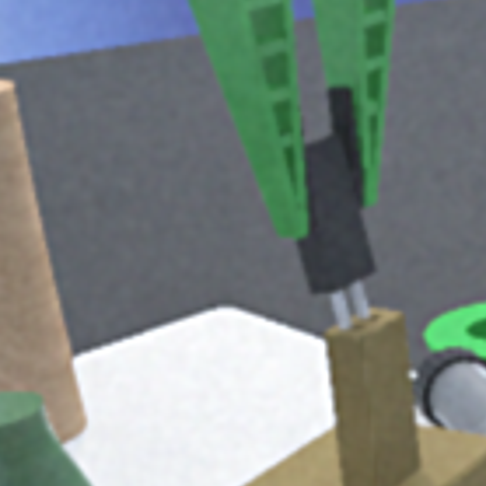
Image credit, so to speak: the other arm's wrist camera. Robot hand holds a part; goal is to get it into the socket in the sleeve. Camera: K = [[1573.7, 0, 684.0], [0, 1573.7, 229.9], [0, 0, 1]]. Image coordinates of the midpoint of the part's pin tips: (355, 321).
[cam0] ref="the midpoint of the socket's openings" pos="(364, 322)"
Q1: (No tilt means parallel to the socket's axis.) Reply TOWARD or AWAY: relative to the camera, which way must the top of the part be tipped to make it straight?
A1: TOWARD
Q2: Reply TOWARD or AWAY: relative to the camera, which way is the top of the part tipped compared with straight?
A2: AWAY
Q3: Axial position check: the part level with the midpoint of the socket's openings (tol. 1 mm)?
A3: yes
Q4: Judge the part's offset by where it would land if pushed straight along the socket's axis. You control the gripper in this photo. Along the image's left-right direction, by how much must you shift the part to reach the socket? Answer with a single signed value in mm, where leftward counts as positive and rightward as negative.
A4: -1.6 mm
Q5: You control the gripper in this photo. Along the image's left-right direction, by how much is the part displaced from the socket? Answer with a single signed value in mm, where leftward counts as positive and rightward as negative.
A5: +1.6 mm
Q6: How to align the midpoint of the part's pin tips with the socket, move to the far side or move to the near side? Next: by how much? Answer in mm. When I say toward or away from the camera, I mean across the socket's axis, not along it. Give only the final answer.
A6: 0.1 mm to the far side
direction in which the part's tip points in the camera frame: [0.21, 0.95, 0.23]
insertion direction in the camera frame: [0.05, 0.95, 0.31]
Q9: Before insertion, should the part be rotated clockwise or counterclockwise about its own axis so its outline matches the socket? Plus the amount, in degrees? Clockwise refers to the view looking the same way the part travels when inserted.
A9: Hard to tell from this view: somewhere between 29.0° clockwise and 14.0° counterclockwise. I'd look again from closer, or from another side.
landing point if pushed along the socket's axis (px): (355, 323)
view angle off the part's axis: 76.3°
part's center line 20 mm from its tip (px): (325, 214)
